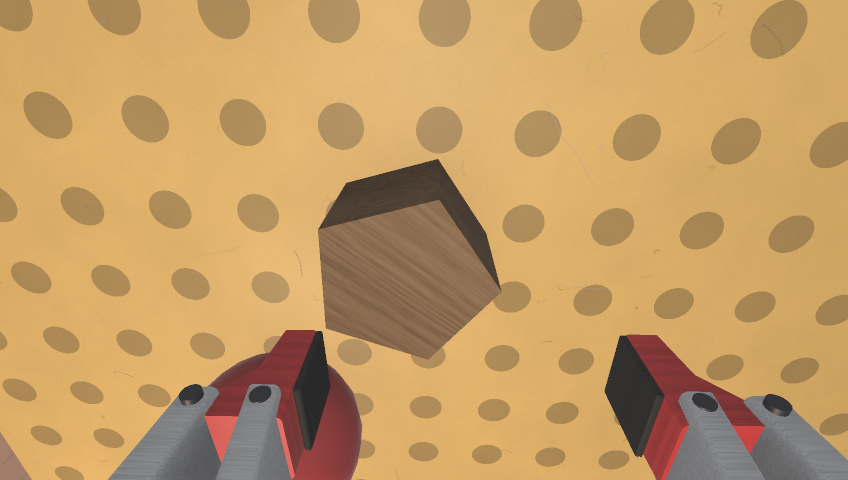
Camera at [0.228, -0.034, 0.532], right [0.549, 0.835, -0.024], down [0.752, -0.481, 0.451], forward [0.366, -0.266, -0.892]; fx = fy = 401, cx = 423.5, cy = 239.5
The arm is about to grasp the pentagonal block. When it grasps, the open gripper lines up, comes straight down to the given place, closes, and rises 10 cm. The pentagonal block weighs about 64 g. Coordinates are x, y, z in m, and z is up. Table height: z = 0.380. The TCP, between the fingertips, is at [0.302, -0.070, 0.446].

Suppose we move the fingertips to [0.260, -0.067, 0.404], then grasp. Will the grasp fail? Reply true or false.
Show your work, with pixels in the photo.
Open fingertips: [285, 185] and [523, 186]
Their height above the table: 0.024 m
Way in: clear.
The fingers overlap it by 0.020 m from their tips.
Width at the pads: 0.044 m
Once gripped, the pads press on it about 20° from head-on.
Weight: about 64 g
Center of mass: [406, 254], 0.024 m horizontally from the middle of where it's gripped
The pads can hold that.
Answer: false
